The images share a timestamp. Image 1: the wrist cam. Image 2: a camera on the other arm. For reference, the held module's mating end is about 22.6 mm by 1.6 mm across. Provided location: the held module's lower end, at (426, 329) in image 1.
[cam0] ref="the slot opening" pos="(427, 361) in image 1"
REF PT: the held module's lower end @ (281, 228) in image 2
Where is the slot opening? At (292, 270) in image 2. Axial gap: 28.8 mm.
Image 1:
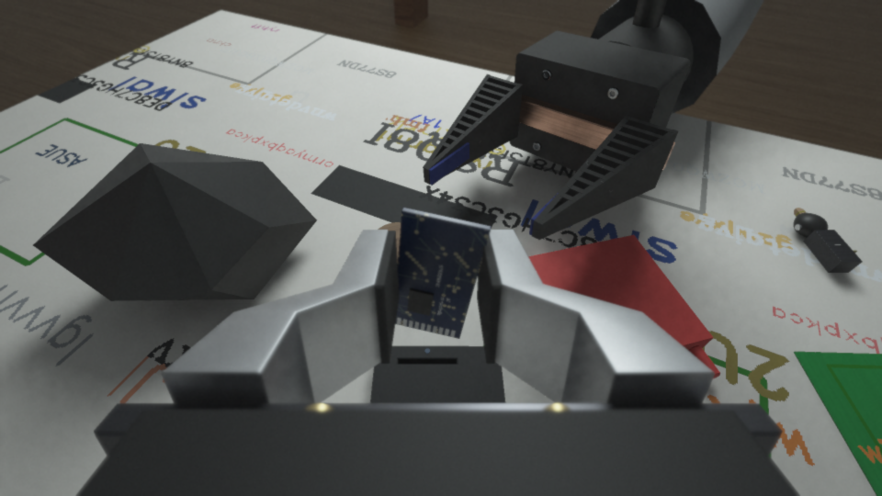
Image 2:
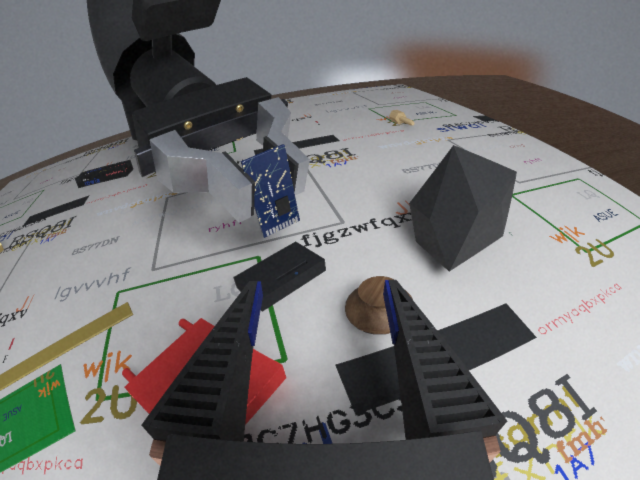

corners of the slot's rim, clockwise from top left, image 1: (397, 358), (456, 358), (457, 363), (397, 363)
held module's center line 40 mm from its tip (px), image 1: (442, 242)
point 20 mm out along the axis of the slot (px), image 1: (426, 336)
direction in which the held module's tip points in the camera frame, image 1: [-0.12, 0.71, 0.69]
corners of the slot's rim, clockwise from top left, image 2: (275, 279), (305, 260), (307, 262), (277, 280)
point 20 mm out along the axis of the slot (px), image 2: (286, 243)
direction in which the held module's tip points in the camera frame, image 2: [0.12, 0.71, 0.70]
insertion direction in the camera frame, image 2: [0.10, 0.81, 0.59]
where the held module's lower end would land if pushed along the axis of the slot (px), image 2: (289, 268)
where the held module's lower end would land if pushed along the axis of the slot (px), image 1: (427, 366)

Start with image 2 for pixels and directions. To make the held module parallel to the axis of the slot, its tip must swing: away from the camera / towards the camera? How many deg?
towards, 8°

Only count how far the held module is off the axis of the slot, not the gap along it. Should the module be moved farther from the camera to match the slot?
No

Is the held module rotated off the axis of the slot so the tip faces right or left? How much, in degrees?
right, 3°

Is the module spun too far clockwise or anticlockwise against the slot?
clockwise

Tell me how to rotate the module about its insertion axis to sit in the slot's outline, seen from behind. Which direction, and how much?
Counterclockwise, 11 degrees

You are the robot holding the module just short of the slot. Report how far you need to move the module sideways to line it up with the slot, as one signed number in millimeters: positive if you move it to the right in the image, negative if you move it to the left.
+1.3 mm

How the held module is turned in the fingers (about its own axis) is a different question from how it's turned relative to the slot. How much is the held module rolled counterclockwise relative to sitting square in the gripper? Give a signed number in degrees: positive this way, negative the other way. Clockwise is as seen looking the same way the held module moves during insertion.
-11
